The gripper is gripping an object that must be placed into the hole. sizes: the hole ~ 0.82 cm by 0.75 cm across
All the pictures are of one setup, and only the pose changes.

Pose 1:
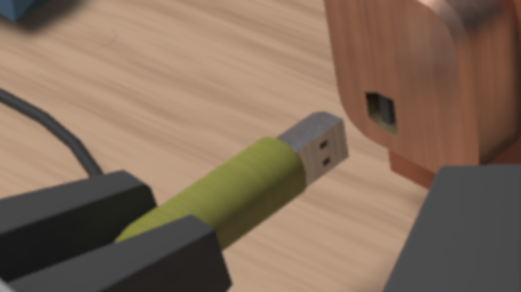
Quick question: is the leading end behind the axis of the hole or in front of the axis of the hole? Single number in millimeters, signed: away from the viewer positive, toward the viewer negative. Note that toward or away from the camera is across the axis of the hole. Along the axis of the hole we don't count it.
-2.1
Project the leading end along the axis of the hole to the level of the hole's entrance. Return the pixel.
[379, 98]

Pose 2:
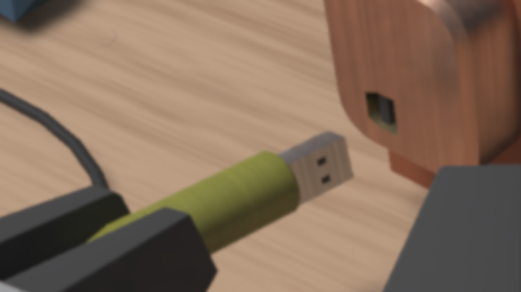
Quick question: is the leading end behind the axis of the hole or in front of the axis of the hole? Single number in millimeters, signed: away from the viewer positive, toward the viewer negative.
-3.5
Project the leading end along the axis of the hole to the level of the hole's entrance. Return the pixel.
[394, 112]
